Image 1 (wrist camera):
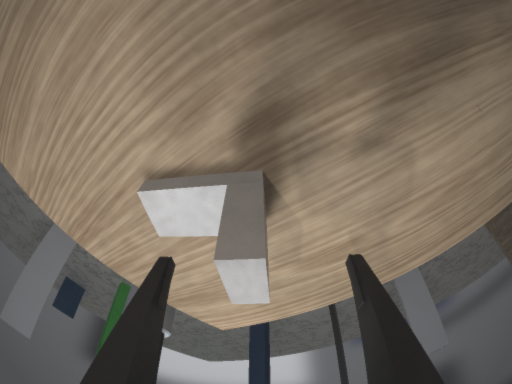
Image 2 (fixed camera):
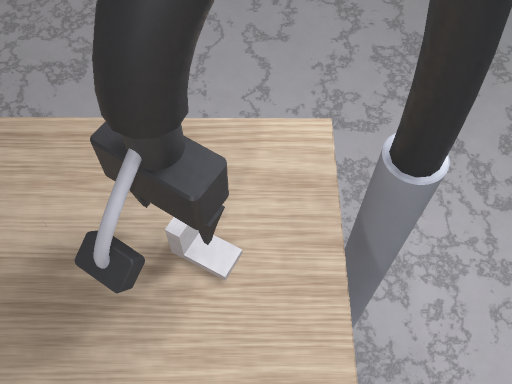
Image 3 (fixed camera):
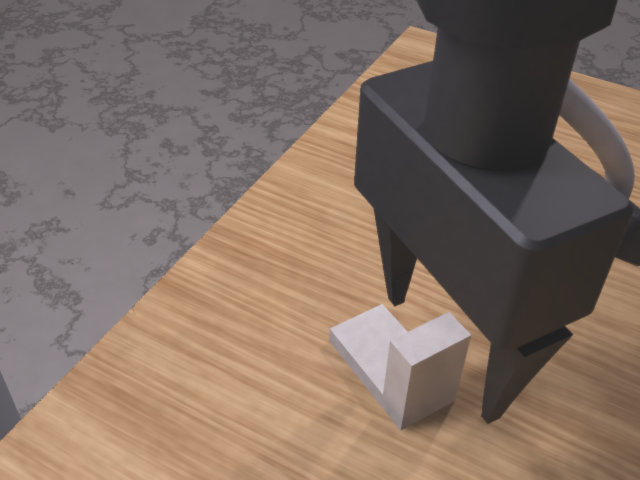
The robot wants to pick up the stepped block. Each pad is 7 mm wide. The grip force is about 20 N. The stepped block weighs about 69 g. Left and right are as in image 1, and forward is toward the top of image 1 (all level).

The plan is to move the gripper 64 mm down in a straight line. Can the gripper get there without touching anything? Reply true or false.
false
